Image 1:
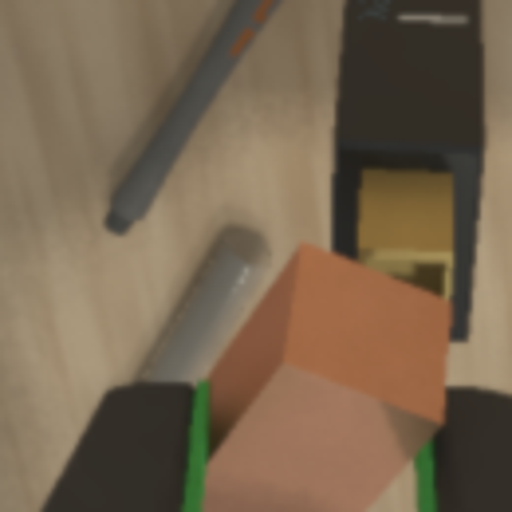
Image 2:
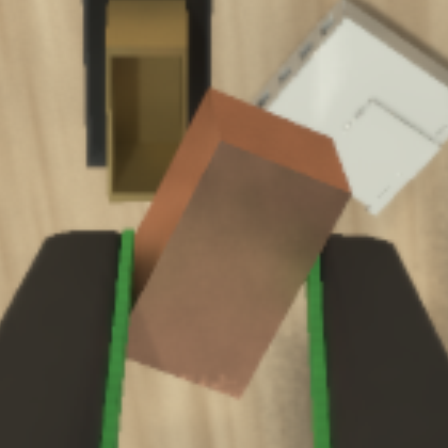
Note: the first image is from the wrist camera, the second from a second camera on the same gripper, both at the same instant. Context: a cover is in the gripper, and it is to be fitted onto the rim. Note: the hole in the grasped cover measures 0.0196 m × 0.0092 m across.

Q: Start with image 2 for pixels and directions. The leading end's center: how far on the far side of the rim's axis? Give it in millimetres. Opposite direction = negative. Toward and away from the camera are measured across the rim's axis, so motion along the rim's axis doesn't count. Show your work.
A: Image 2: leading end at x=219, y=211, rim at x=146, y=126
Image 1: leading end at x=315, y=352, rim at x=401, y=329
Let g be the gap along the axis, d the offset away from image 2's camera, and s the offset to the right in image 2
s ≈ 7.3 mm
In image 2 it looks 8.6 mm out along the axis: 0.49 g + 0.87 d - 0.04 s = 8.6
In image 1 it looks 2.1 mm out along the axis: 0.67 g - 0.74 d = 2.1
Solving: g = 8.9 mm, d = 5.2 mm
Final answer: 5.2

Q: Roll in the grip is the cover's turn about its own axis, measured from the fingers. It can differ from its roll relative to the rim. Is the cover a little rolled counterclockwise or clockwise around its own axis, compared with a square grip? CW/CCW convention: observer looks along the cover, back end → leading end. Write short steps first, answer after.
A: Across its leading end, its midline runs from x=158, y=187 to x=279, y=235
Square in the fingers, that would run from x=151, y=213 to x=285, y=210
So it's rolled about 25° clockwise
Final answer: clockwise

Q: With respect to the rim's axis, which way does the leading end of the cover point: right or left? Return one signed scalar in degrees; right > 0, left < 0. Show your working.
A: Leading end at x=219, y=211
10 mm back along its center line: x=227, y=258
If it were straight, that would be at x=222, y=267
The difference has a component of 5.3 px right
At about 10.4 px/mm, that's 5.3 / 10.4 = 0.5 mm
Its back end leans asin(0.5 / 10) = 3° that way, so its leading end points left
Final answer: -3

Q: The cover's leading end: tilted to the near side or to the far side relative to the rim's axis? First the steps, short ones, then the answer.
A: If it were straight, the cover would be seen about 33° from end-on
It's seen about 27° from end-on
Its back end leans 33 - 27 = 6° to the near side, so its leading end points to the far side
Final answer: far side

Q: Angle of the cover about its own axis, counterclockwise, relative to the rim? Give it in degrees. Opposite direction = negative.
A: -25

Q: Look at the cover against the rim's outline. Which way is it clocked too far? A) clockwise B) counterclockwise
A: A

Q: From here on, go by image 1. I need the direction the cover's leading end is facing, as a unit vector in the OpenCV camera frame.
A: [0.09, -0.69, 0.72]

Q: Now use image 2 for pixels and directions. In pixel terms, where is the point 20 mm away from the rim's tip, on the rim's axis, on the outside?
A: x=144, y=230

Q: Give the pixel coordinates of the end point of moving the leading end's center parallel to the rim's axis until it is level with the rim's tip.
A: x=216, y=166

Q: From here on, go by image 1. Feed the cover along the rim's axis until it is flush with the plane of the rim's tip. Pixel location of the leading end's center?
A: x=320, y=284
